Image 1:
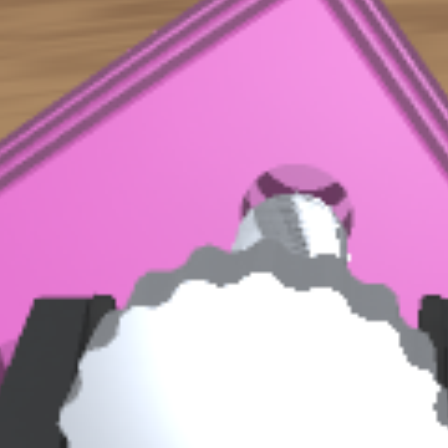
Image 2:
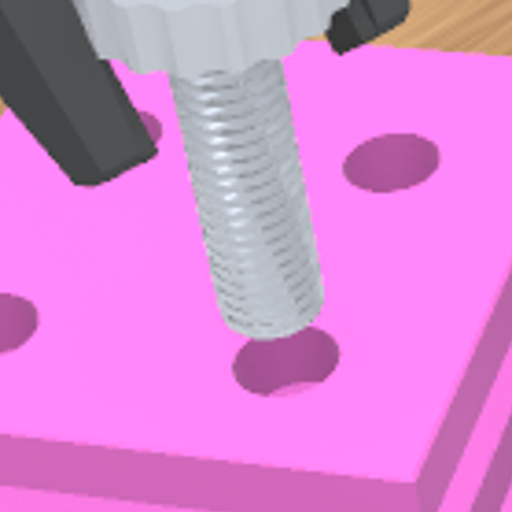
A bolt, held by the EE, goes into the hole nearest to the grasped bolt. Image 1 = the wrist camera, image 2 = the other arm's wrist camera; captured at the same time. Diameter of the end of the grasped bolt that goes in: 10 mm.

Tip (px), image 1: (292,246)
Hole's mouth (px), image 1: (296,217)
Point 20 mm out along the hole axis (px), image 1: (283,308)
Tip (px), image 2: (272,305)
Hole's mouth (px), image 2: (286,360)
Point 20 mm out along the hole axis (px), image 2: (245,192)
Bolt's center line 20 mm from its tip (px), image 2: (239,137)
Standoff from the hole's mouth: 6.8 mm
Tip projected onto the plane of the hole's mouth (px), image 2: (285,359)
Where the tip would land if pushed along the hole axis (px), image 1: (296,218)
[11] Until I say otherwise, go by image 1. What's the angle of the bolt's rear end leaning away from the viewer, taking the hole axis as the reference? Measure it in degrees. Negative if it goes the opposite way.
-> -4
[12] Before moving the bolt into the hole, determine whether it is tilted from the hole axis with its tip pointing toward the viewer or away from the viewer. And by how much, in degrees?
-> 4 deg away
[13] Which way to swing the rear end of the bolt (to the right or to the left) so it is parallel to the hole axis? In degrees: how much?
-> 1 deg right
